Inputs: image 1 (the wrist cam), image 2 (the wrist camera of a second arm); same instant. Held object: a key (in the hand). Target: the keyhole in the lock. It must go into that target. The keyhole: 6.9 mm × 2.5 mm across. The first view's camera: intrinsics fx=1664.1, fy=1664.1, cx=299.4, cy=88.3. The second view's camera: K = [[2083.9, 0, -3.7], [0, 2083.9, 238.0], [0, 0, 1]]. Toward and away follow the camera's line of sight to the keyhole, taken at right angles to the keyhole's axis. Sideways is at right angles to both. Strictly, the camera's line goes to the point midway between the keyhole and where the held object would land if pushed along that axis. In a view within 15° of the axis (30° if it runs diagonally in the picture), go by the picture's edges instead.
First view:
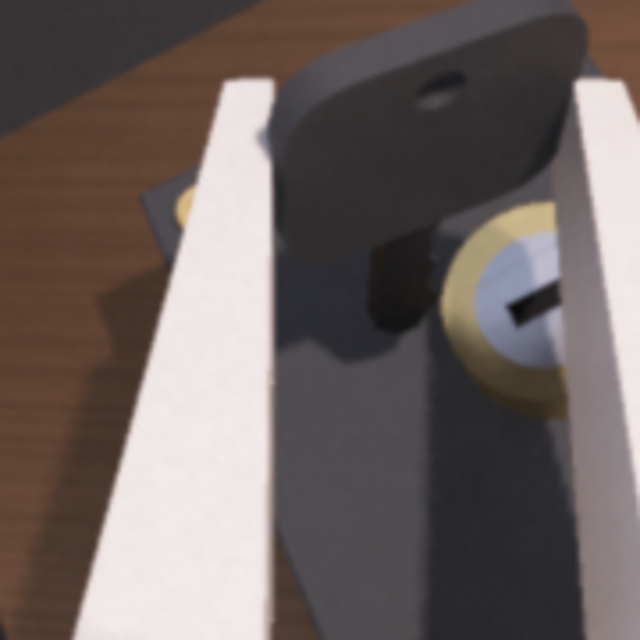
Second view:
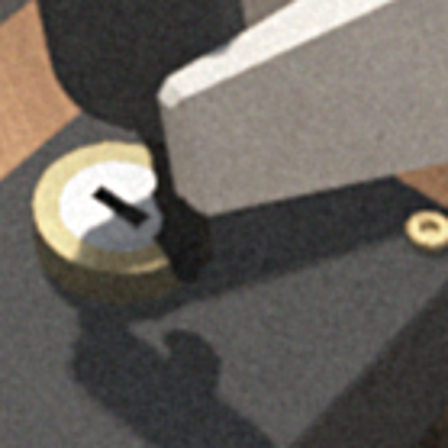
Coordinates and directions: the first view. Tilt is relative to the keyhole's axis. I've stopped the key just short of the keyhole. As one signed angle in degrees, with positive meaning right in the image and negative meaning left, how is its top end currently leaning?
16.8°
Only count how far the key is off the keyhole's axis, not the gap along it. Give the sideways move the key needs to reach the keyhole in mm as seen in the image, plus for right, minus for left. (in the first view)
+12 mm
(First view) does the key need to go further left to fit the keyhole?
no
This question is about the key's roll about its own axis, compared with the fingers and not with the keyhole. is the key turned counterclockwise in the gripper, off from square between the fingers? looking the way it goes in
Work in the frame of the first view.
yes
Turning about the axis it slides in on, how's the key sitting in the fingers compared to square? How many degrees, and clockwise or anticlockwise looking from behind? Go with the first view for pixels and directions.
23.6 degrees anticlockwise
